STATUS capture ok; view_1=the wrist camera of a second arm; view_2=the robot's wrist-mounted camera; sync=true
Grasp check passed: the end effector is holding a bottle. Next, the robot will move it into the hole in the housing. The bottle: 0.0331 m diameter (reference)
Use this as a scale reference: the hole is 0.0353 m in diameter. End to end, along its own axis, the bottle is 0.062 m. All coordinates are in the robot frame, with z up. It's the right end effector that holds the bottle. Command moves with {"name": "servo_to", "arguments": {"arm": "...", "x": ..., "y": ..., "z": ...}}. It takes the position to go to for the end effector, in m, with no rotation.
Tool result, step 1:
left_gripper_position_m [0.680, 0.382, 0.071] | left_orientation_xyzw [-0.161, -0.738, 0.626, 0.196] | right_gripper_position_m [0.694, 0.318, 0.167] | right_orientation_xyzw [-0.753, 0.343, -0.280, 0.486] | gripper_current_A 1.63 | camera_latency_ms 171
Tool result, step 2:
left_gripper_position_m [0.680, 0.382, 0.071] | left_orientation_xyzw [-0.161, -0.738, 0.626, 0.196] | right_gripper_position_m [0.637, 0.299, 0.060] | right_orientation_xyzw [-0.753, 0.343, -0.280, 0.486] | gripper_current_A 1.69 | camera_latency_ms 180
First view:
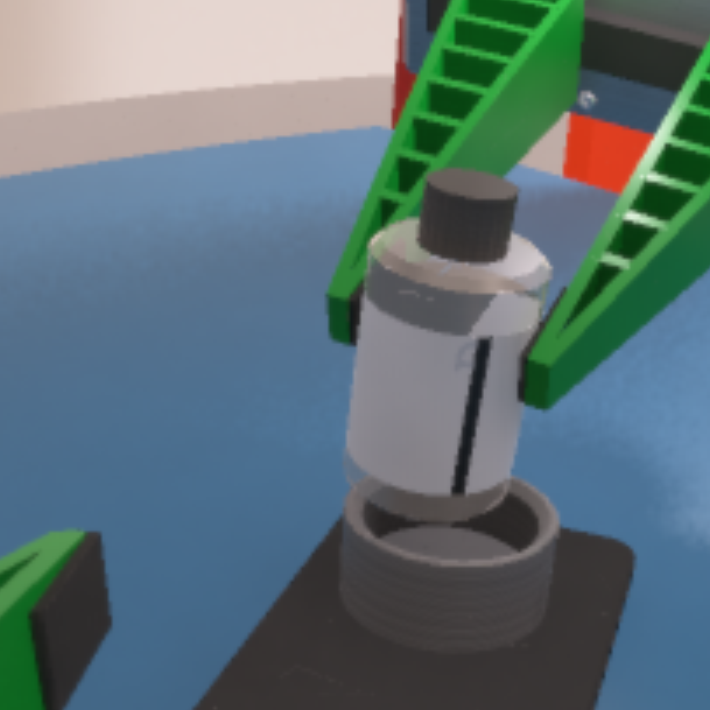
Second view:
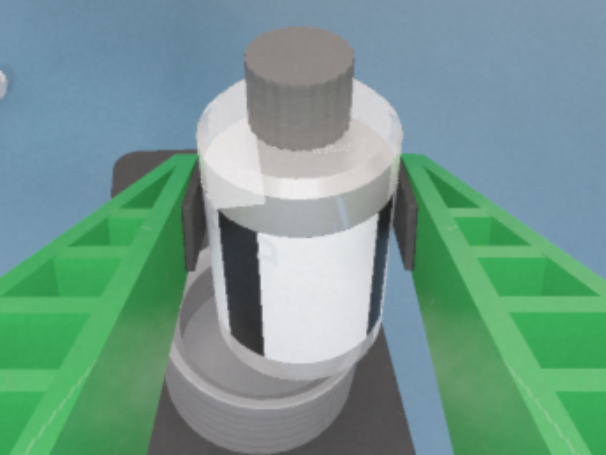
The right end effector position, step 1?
[0.694, 0.318, 0.167]

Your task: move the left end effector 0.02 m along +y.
{"name": "servo_to", "arguments": {"arm": "left", "x": 0.680, "y": 0.402, "z": 0.071}}

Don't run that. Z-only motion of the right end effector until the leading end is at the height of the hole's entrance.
{"name": "servo_to", "arguments": {"arm": "right", "x": 0.637, "y": 0.299, "z": 0.057}}
